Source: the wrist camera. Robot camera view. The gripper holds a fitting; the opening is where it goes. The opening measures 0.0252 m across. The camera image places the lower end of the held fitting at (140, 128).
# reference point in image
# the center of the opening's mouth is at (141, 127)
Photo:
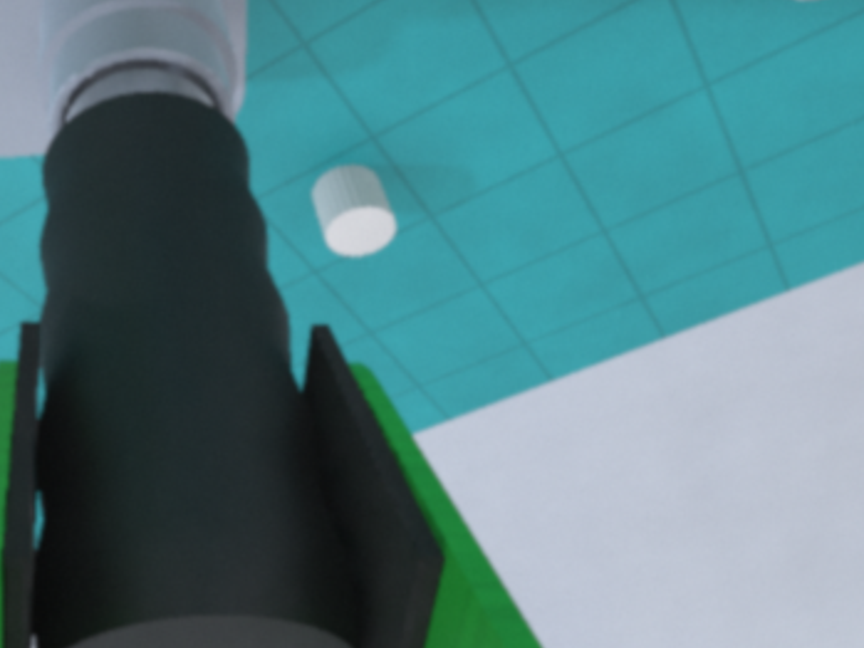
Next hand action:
It's lined up and straight, so push it straight in.

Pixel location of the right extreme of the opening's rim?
(222, 119)

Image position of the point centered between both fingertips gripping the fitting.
(169, 406)

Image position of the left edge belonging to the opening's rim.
(62, 135)

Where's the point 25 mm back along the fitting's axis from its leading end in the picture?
(153, 244)

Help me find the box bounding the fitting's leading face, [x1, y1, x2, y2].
[68, 68, 213, 182]

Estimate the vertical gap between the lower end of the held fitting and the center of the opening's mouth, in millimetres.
0.2

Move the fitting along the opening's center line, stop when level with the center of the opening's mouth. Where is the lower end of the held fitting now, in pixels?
(140, 127)
